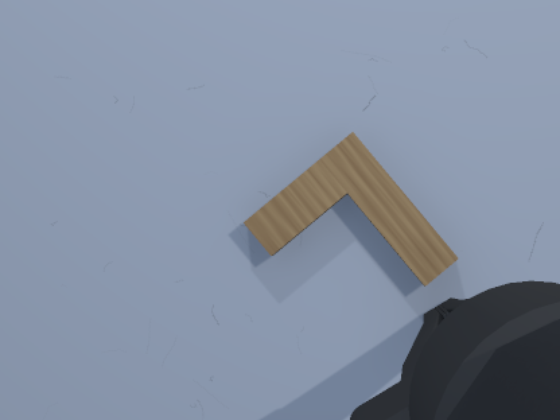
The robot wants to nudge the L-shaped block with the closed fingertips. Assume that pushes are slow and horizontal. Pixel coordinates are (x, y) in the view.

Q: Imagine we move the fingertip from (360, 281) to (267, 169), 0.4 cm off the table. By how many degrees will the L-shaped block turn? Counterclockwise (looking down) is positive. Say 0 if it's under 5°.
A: -26
